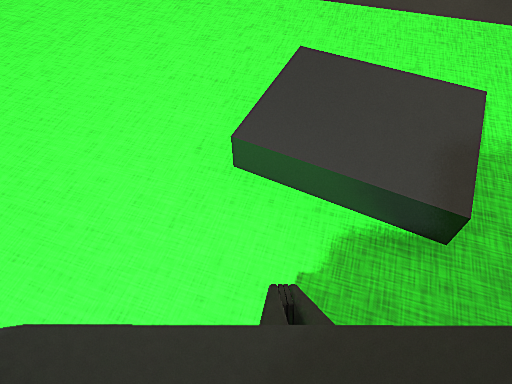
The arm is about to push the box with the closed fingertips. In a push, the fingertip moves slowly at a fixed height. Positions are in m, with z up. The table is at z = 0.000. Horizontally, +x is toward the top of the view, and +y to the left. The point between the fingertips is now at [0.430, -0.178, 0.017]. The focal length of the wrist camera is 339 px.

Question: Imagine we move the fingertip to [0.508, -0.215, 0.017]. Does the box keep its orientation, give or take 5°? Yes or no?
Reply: Yes
